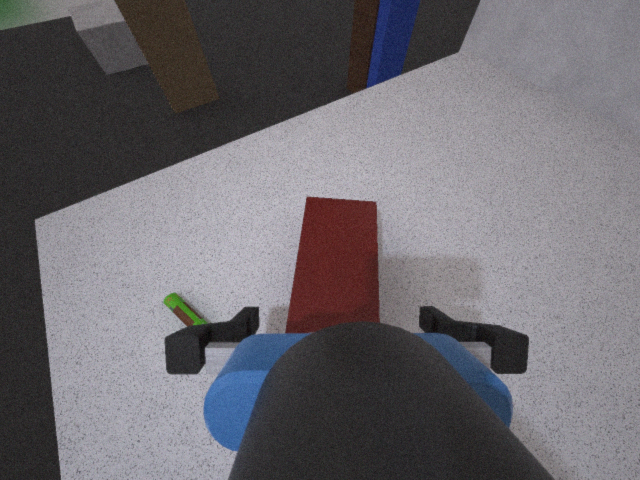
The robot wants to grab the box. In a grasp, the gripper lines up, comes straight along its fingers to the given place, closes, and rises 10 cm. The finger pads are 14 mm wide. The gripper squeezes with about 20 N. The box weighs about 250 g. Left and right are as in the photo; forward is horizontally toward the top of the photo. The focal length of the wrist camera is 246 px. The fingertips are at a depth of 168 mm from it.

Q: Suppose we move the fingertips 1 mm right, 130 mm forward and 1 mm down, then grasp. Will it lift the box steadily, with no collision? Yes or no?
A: No

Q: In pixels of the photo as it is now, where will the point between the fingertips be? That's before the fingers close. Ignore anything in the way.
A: [335, 177]

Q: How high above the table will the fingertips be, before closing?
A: 113 mm

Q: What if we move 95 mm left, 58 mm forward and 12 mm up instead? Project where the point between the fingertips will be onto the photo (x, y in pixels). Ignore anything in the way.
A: [211, 234]

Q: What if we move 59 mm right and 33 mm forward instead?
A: [416, 272]

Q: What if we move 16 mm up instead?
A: [340, 310]

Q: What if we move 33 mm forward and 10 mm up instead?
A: [338, 266]
